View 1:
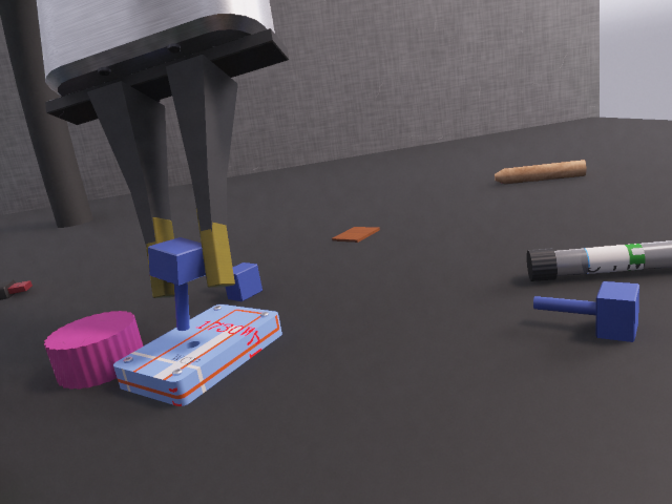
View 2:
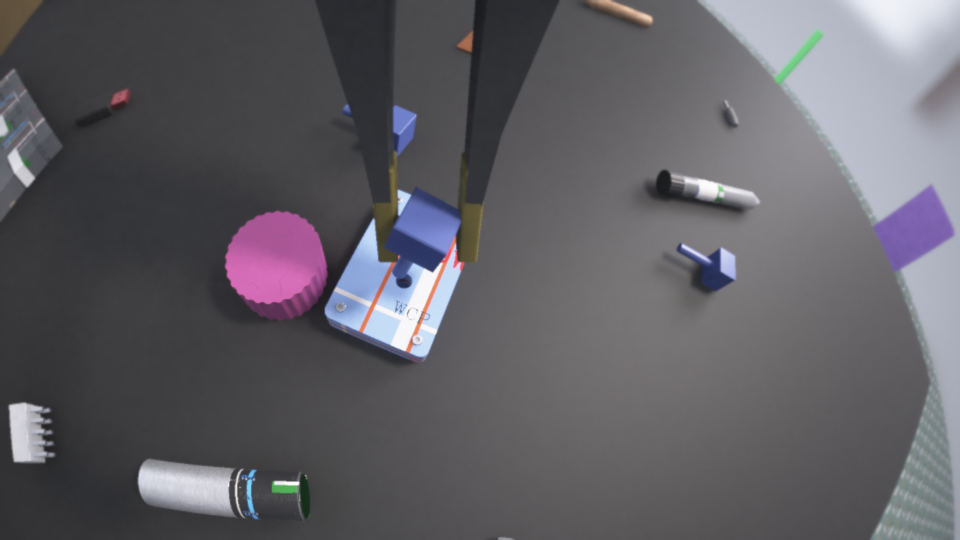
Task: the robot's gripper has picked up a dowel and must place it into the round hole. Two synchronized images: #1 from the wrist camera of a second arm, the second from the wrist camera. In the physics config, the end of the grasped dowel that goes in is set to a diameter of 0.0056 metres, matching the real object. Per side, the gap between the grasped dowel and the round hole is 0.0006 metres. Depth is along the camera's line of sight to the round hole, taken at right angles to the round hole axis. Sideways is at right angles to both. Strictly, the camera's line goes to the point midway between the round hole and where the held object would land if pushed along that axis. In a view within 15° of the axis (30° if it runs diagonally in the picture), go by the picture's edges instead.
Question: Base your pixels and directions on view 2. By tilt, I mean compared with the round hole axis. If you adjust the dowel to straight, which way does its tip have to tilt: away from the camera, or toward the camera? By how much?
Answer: Away from the camera, 2 degrees
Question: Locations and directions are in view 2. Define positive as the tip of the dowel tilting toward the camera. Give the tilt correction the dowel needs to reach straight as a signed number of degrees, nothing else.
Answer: -2
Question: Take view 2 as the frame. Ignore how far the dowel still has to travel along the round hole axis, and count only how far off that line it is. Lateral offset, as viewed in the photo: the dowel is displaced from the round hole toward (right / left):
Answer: Left
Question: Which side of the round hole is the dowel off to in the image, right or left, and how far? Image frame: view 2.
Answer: Left, 2.3 mm
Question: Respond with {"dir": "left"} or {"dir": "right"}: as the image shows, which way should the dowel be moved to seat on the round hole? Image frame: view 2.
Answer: {"dir": "right"}
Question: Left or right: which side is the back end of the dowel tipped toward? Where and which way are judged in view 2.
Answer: Right
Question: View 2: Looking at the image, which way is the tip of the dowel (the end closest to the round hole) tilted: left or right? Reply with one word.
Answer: left
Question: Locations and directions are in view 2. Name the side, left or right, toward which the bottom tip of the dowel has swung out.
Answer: left
